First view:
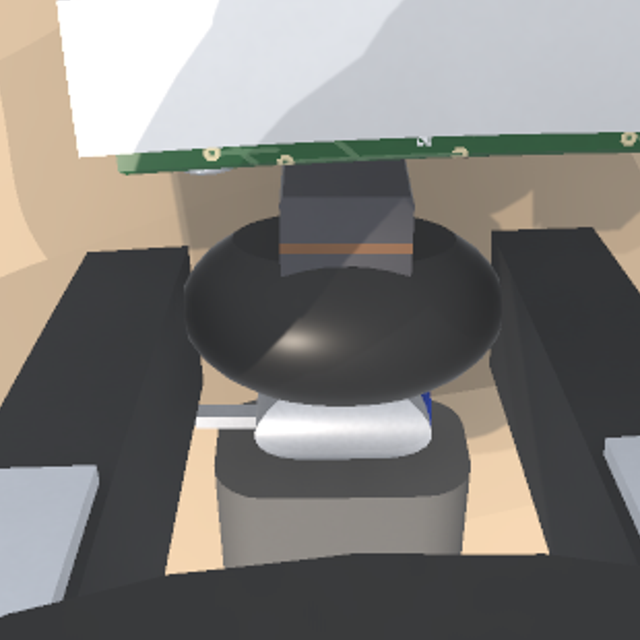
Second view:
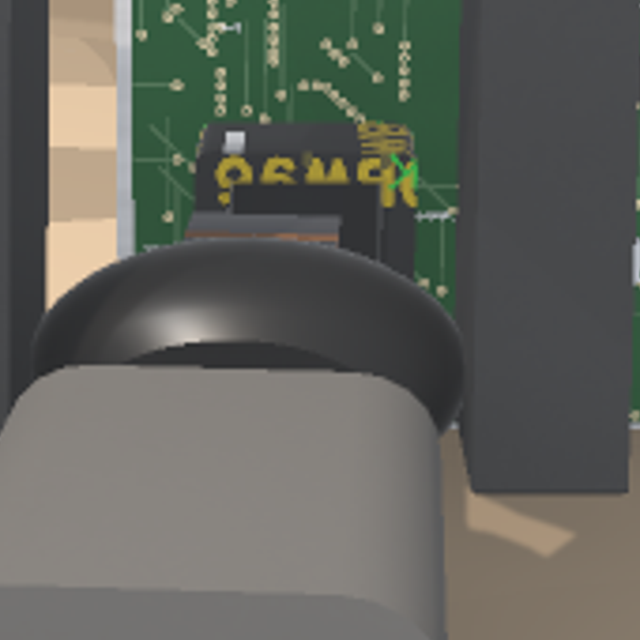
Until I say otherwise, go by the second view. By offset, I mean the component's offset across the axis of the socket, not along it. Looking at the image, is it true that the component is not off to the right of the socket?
Yes
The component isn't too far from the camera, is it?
No, it isn't.
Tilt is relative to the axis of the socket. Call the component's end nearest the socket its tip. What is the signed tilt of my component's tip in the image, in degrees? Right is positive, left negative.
3.1°
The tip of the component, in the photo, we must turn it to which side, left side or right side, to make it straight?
left
